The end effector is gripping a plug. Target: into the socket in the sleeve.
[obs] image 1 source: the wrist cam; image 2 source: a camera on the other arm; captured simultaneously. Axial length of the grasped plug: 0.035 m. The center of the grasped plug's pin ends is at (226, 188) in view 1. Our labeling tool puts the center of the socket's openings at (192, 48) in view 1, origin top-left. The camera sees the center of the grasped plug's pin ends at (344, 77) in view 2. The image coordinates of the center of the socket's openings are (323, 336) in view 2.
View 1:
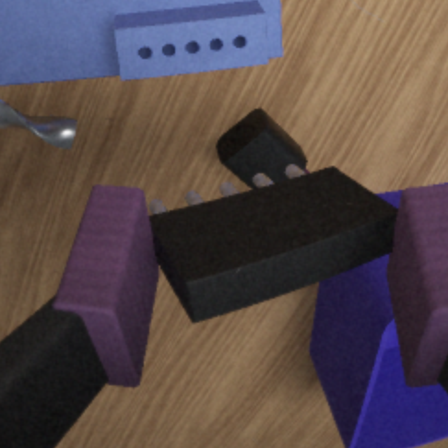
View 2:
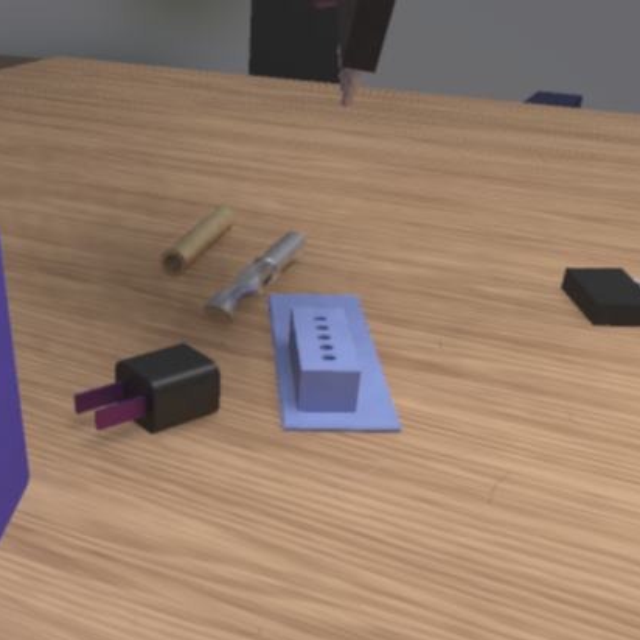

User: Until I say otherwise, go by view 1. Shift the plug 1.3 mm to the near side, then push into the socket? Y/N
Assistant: No. Swing the plug's rear end 15° left and 7° to the far side, pivoting on its leading end. Then make that move, and guide it straight in.
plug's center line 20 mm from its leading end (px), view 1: (266, 230)
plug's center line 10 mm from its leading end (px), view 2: (354, 40)
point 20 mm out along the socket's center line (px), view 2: (329, 277)
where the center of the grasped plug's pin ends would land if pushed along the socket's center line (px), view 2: (319, 336)
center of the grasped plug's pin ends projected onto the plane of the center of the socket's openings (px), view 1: (192, 51)
